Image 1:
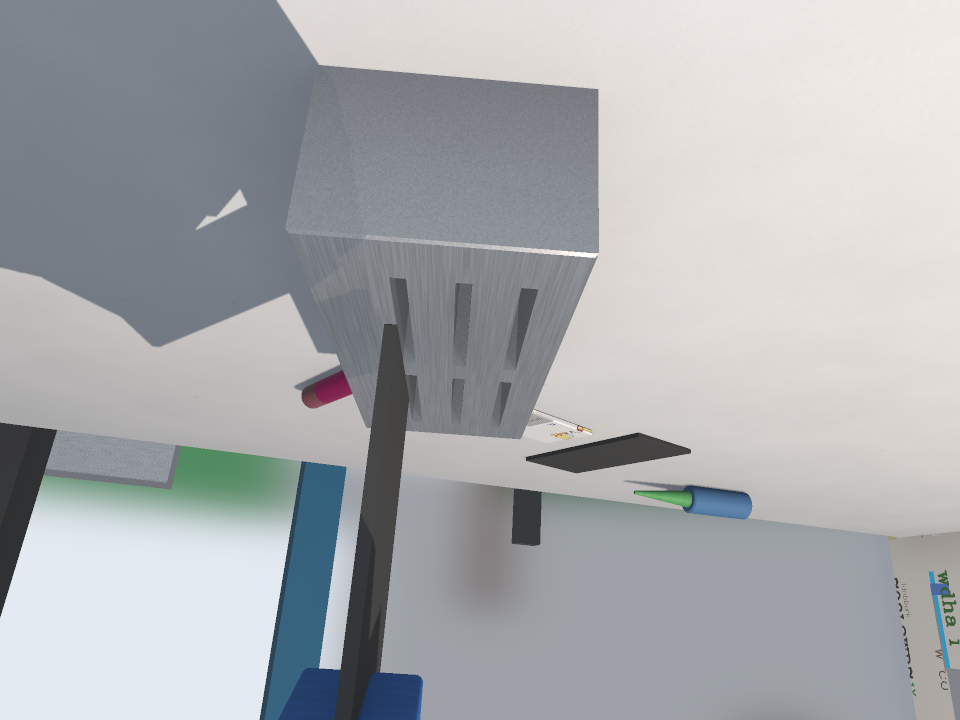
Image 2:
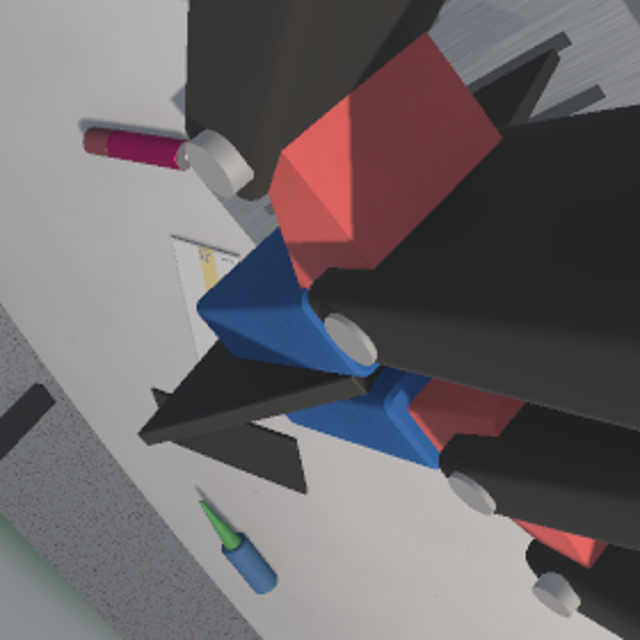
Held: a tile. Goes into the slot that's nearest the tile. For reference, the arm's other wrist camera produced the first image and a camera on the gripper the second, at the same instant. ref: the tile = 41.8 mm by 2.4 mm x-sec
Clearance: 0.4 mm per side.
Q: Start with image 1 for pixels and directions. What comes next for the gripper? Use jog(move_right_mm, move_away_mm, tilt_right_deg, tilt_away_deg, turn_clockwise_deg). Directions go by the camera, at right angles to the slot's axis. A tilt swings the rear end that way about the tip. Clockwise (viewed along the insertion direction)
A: jog(0.2, 0.1, 0, 0, 0)
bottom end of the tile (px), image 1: (398, 365)
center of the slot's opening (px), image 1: (404, 326)
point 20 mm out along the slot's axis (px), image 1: (393, 417)
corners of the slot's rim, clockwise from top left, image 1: (388, 277), (406, 278), (415, 362), (402, 361)
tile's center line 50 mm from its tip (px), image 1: (368, 627)
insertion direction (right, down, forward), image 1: [0.06, -0.93, 0.36]
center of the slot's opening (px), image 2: (482, 85)
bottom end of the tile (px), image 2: (468, 101)
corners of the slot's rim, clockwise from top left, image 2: (402, 122), (563, 30), (572, 44), (411, 134)
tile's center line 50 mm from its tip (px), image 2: (360, 246)
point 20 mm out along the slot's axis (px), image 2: (451, 127)
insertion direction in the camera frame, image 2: [0.52, -0.62, 0.58]
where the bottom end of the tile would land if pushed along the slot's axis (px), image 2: (482, 84)
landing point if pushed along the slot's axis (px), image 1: (403, 325)
